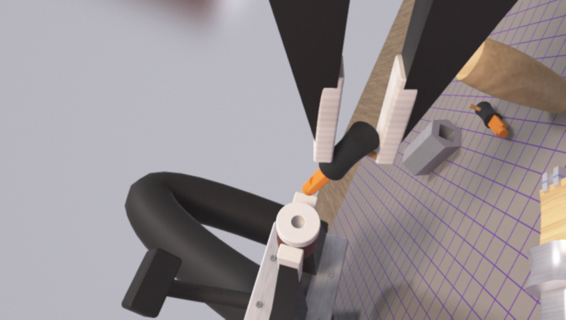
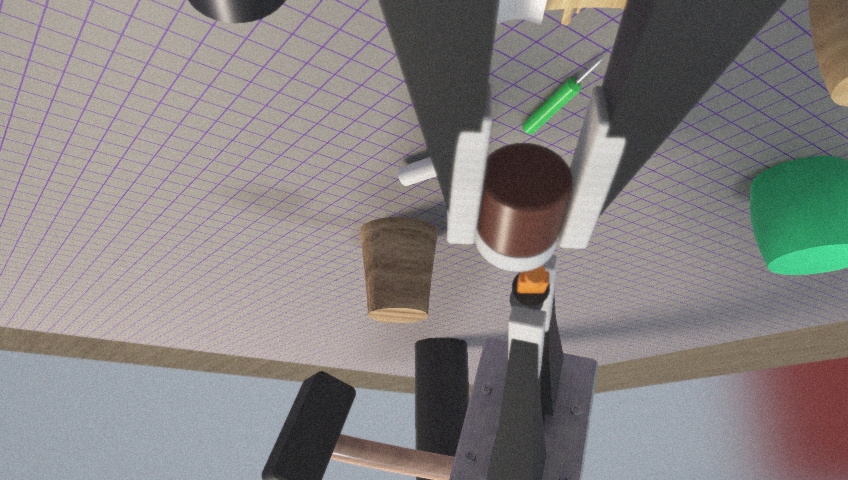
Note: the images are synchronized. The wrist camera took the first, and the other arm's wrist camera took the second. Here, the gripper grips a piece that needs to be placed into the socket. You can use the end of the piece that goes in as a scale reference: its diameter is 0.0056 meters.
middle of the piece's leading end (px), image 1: (307, 189)
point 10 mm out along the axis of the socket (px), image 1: (298, 212)
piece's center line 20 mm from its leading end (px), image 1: (329, 169)
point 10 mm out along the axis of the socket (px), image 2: (510, 261)
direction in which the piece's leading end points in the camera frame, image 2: [-0.11, -0.25, -0.96]
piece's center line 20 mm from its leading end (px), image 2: (531, 286)
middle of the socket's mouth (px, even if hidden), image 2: (515, 238)
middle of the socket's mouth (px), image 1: (298, 221)
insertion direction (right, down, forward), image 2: [-0.01, -0.59, -0.81]
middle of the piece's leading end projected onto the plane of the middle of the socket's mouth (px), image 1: (306, 207)

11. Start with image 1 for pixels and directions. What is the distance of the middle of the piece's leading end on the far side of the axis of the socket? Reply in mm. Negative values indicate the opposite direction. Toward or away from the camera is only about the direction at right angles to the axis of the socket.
7.1

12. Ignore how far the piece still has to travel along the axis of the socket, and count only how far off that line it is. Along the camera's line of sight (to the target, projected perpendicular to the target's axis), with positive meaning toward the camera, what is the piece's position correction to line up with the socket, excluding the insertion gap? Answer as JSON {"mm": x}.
{"mm": 7.1}

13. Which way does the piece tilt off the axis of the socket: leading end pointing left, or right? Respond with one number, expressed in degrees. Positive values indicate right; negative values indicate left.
-22

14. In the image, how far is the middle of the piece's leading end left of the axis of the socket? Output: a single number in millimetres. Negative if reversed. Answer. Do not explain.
-3.0

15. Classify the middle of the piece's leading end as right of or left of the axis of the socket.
right
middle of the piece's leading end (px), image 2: (535, 273)

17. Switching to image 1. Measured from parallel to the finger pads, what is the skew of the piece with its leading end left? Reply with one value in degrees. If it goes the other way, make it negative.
22
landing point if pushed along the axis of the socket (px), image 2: (545, 233)
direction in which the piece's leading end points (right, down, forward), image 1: [-0.36, 0.45, 0.81]
